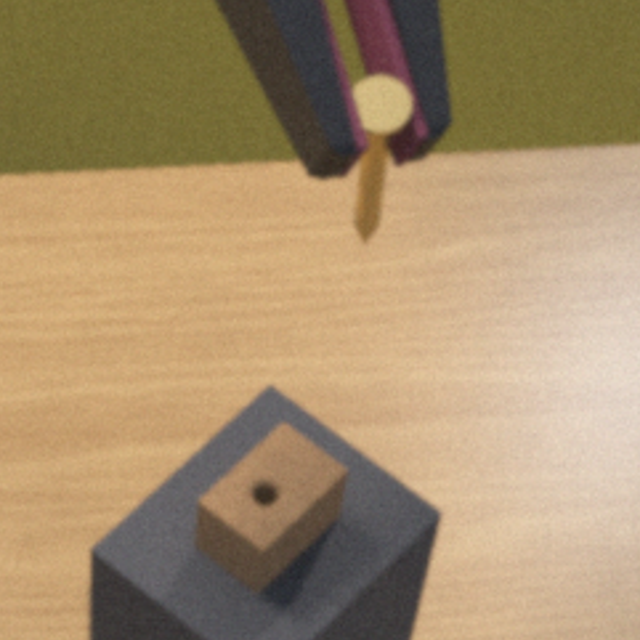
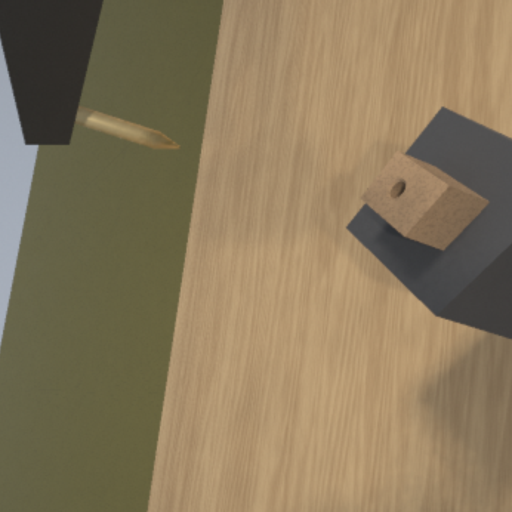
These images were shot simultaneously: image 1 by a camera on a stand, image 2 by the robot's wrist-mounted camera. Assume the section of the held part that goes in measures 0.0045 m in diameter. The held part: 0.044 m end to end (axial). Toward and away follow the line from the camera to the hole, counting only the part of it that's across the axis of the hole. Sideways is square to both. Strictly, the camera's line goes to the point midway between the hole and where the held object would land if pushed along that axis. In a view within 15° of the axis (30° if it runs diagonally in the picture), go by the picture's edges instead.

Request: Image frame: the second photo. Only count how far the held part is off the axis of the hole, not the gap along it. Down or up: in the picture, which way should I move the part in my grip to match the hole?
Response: up

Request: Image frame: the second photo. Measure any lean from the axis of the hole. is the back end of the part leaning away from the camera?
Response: yes

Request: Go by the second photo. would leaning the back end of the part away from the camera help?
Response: no

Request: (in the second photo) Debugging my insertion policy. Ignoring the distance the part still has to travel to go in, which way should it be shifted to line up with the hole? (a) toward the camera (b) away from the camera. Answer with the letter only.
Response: b
